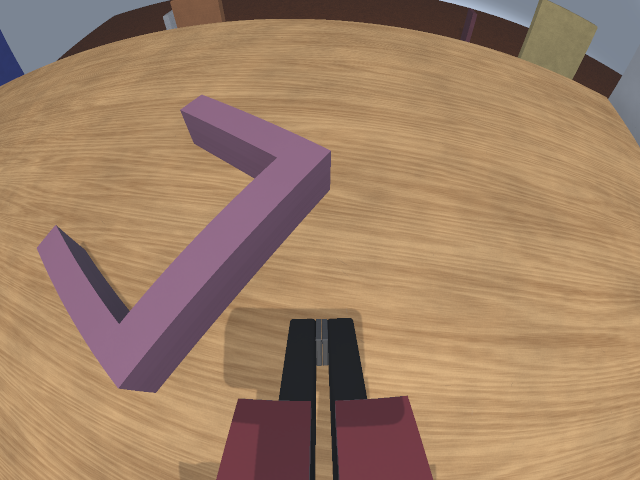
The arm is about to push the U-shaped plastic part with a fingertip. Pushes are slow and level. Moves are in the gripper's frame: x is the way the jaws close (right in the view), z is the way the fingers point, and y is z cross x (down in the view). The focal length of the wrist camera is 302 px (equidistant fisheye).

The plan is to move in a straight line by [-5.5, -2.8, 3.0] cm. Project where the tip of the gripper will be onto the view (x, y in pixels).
[216, 252]

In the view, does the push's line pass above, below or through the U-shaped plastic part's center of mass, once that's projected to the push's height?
Through it

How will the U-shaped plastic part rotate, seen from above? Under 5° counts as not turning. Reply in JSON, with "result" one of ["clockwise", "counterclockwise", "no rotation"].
{"result": "no rotation"}

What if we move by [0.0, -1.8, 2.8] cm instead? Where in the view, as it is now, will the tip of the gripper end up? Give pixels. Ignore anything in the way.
[320, 270]

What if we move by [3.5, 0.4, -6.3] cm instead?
[436, 447]
